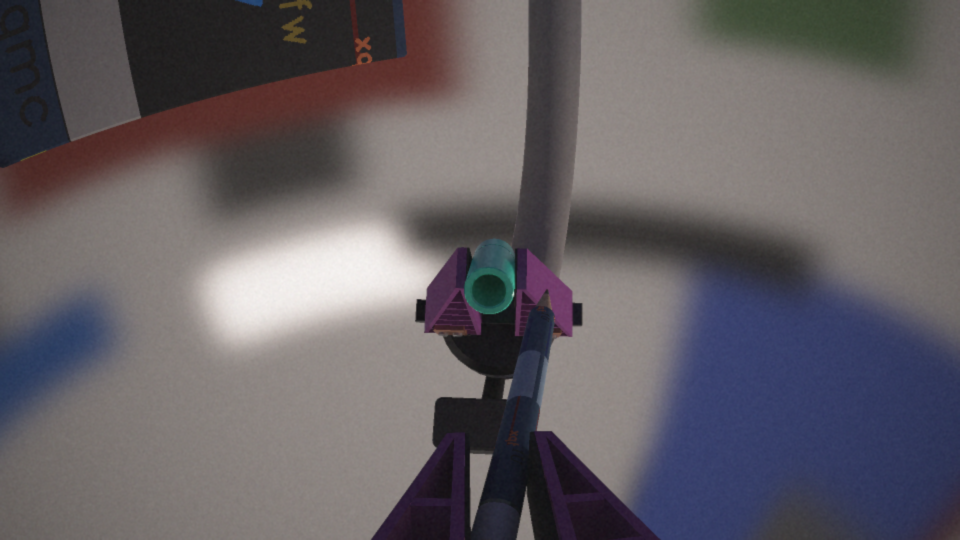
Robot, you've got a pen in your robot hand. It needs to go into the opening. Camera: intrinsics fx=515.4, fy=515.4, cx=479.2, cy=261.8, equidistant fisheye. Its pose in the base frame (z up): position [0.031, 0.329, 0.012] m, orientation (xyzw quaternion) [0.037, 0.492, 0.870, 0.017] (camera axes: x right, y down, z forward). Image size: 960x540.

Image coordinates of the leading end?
x=547, y=290
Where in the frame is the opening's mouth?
x=488, y=291
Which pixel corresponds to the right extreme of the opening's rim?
x=506, y=291
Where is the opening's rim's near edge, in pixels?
x=488, y=274
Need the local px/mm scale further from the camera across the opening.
2.7
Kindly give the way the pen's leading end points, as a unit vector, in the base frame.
[-0.13, 0.98, 0.14]
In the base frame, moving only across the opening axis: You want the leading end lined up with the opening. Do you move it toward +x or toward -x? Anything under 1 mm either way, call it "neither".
+x
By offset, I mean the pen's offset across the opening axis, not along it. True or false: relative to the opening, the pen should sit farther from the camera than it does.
True
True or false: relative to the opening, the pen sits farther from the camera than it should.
False
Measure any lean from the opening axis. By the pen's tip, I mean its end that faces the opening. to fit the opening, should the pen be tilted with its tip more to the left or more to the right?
left
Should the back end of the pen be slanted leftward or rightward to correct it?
It should be slanted rightward.
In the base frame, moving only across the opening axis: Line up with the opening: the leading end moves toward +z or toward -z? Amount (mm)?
0.7 mm +z
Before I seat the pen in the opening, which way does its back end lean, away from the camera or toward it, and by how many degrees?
Away from the camera, by 6 degrees.
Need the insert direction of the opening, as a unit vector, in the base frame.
[0.00, 0.97, 0.25]
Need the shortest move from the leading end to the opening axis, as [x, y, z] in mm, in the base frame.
[20.4, -0.2, 0.7]
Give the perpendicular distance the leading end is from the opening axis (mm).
20.4
